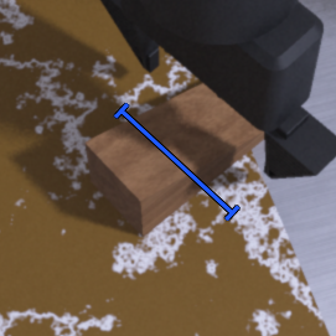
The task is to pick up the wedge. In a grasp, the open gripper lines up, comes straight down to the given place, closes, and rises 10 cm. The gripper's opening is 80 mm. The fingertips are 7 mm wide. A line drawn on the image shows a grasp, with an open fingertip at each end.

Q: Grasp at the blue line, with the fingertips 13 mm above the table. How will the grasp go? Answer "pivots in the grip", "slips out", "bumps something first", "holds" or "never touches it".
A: holds
